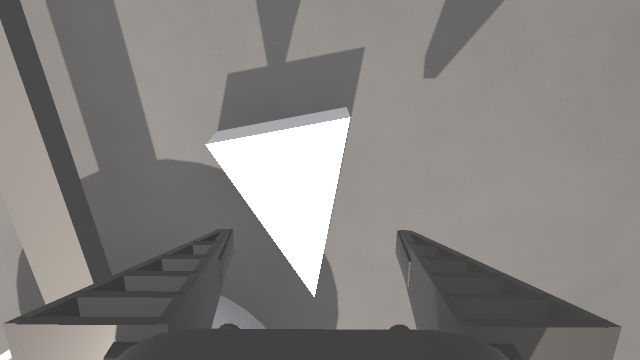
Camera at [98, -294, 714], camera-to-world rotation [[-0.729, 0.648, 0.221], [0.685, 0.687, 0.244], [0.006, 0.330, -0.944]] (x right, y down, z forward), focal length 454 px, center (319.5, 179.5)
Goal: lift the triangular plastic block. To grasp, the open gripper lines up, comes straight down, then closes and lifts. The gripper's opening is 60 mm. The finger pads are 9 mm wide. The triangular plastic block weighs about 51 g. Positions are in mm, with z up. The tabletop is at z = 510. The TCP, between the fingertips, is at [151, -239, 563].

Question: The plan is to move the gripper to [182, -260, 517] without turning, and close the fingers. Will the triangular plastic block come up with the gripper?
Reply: No

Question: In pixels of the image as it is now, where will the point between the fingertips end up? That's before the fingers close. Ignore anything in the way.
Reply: [237, 207]

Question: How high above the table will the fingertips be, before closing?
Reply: 7 mm

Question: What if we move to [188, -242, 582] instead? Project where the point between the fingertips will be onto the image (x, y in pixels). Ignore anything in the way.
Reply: [231, 327]

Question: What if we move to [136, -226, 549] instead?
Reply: [365, 224]
